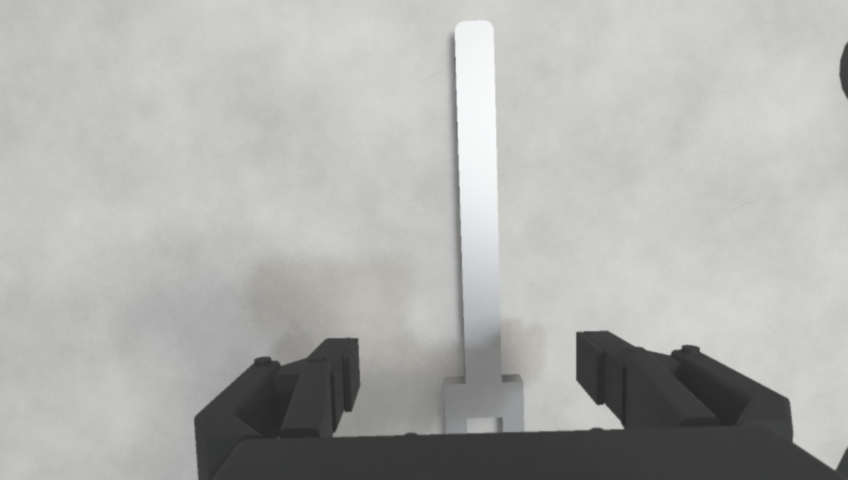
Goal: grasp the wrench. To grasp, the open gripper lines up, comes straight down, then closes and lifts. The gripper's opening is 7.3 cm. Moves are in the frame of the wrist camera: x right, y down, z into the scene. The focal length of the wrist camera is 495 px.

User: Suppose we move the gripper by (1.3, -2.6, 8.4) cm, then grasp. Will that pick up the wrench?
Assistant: Yes.

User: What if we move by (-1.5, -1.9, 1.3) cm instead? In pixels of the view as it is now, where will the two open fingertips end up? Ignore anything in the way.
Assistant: (322, 300) and (522, 294)

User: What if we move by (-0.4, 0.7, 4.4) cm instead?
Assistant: (362, 352) and (533, 347)

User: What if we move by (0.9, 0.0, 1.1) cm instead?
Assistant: (387, 354) and (589, 348)

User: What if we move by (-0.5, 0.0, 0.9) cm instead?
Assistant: (348, 355) and (552, 349)

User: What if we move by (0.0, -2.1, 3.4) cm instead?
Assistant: (370, 290) and (549, 285)

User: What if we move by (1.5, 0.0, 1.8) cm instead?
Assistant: (406, 350) and (601, 344)

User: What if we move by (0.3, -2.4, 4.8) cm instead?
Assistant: (381, 279) and (549, 274)
